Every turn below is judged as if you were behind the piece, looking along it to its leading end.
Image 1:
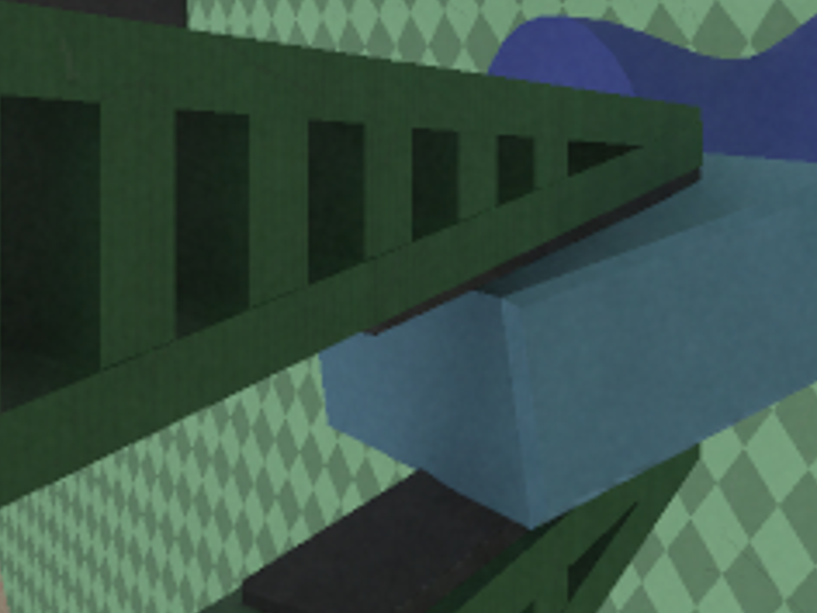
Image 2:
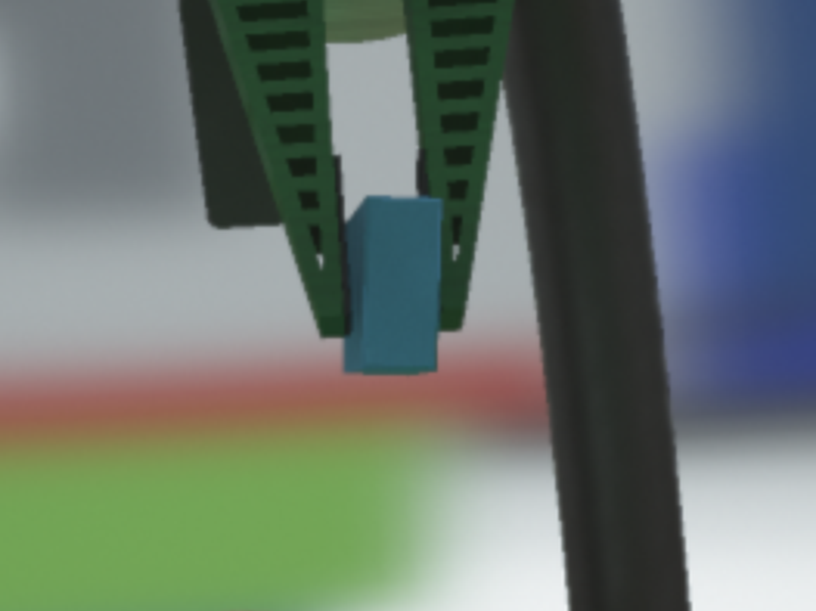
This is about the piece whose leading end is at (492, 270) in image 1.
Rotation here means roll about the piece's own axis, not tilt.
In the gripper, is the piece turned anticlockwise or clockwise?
anticlockwise
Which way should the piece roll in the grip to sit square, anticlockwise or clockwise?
clockwise
